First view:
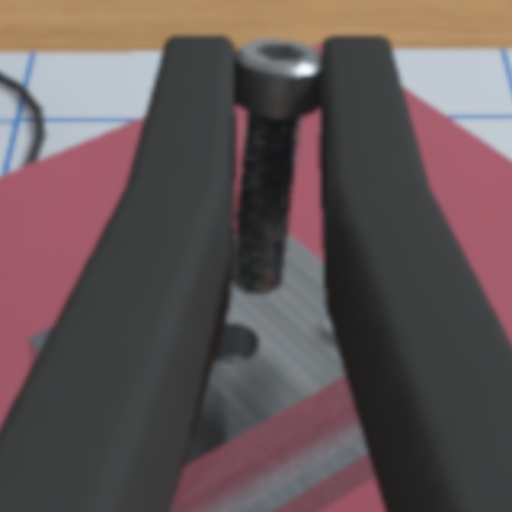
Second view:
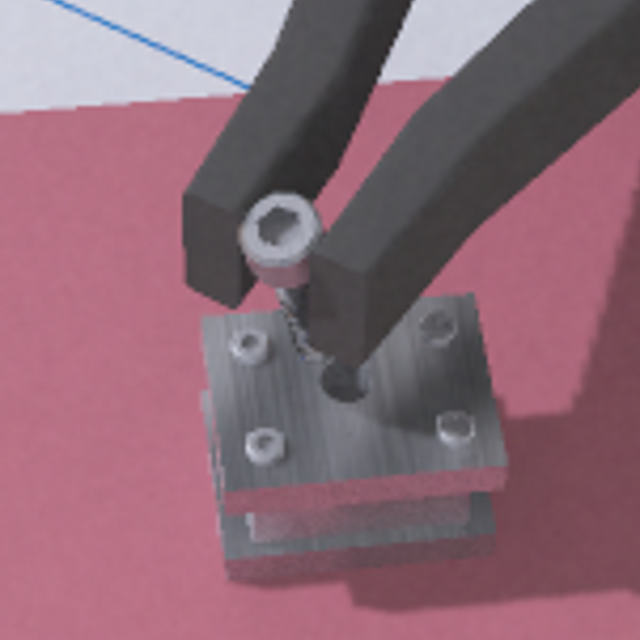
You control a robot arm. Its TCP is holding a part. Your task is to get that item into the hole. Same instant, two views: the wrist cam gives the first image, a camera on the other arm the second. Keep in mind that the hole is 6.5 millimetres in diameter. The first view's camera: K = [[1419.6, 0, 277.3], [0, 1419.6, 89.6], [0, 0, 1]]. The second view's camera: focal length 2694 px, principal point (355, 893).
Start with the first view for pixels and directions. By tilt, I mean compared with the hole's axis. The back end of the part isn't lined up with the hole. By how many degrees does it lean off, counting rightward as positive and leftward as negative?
+6°
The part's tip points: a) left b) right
a
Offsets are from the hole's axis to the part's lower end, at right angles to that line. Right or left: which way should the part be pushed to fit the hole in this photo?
It should be pushed to the left.
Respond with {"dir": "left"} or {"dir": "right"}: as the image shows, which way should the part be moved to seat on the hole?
{"dir": "left"}
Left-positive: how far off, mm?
-2.9 mm
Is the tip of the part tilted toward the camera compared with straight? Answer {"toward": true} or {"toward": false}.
{"toward": true}
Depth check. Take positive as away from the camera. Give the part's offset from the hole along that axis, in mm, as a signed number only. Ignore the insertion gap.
+1.6
